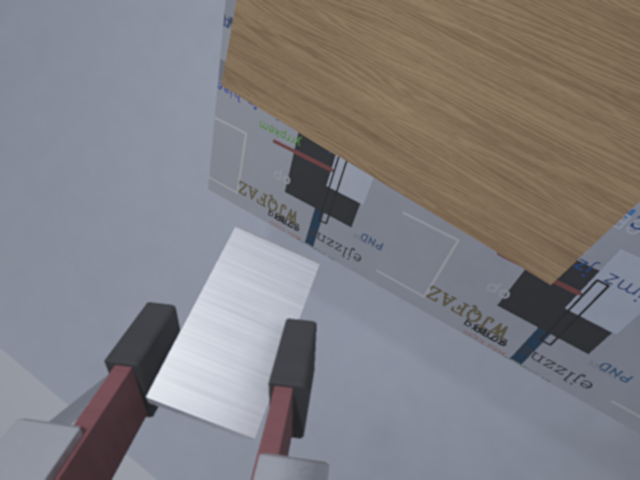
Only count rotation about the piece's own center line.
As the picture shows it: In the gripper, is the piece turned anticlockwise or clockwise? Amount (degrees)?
clockwise, 18°
